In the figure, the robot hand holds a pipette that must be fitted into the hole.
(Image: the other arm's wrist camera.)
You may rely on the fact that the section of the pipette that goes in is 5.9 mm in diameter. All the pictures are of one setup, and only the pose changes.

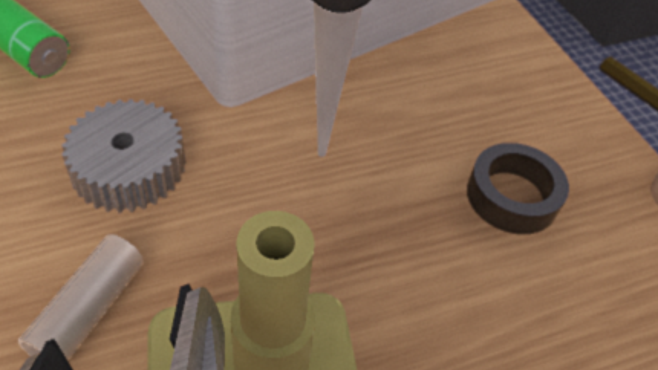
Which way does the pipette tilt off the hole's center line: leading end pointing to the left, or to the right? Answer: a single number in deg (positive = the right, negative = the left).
0

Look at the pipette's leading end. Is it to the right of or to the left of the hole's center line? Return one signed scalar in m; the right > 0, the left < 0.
0.0064

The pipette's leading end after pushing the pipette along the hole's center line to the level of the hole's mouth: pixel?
x=310, y=252

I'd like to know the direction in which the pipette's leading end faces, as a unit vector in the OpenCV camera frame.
[-0.02, 0.67, 0.75]

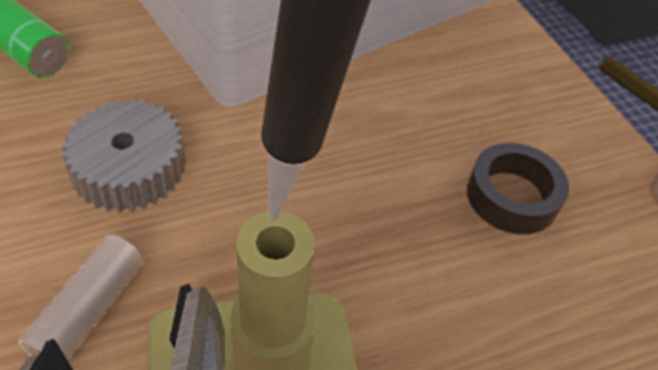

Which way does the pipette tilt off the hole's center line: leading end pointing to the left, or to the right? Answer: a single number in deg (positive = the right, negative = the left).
-4

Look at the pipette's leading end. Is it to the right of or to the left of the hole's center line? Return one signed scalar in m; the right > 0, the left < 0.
-0.0006

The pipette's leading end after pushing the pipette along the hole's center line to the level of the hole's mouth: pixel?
x=271, y=258

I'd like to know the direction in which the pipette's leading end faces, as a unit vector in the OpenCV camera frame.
[-0.08, 0.46, 0.88]

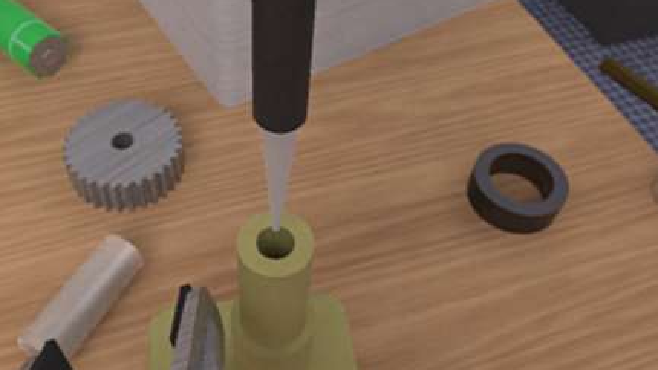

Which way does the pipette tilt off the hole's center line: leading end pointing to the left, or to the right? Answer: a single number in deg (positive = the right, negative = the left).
0

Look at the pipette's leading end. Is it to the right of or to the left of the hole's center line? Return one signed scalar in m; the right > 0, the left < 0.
0.0000

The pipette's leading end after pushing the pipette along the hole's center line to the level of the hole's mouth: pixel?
x=275, y=242

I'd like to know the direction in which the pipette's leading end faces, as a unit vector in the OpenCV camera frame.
[-0.02, 0.67, 0.75]

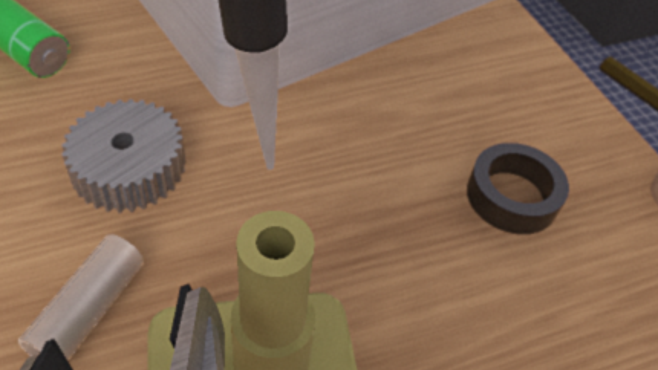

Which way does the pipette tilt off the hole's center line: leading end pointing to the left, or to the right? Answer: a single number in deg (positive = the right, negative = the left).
4

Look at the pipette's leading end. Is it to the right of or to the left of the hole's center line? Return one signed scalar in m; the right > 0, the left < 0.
-0.0012

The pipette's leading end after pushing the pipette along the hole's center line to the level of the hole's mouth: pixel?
x=268, y=243

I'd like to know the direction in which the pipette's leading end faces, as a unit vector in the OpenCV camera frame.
[0.06, 0.60, 0.80]
